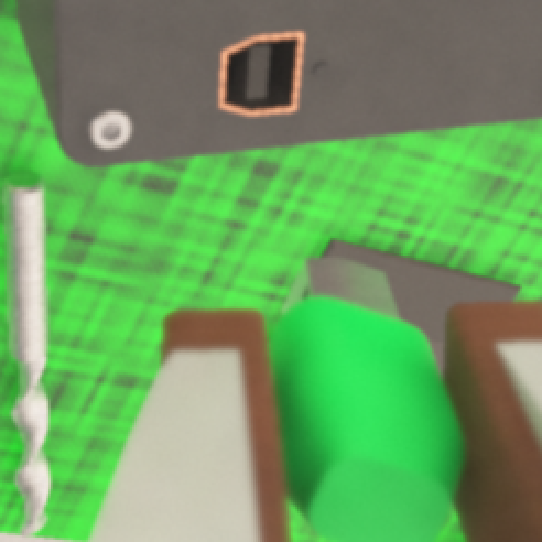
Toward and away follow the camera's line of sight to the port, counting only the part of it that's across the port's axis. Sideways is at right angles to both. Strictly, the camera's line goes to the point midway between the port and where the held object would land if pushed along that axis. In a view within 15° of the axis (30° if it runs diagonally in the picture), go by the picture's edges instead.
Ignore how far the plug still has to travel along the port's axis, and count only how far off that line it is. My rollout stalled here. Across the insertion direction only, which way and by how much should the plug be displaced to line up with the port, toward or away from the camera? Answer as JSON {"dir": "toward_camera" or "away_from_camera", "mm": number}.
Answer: {"dir": "toward_camera", "mm": 5.2}

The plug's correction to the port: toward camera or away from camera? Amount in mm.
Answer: Toward camera, 5.2 mm.

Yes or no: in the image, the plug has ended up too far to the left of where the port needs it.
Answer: Yes

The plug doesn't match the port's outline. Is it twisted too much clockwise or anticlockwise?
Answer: clockwise

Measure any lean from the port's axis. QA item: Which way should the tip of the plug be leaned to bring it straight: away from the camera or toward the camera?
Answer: The tip should be leaned 19° toward the camera.

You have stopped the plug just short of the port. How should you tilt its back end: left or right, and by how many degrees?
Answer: Right, 7°
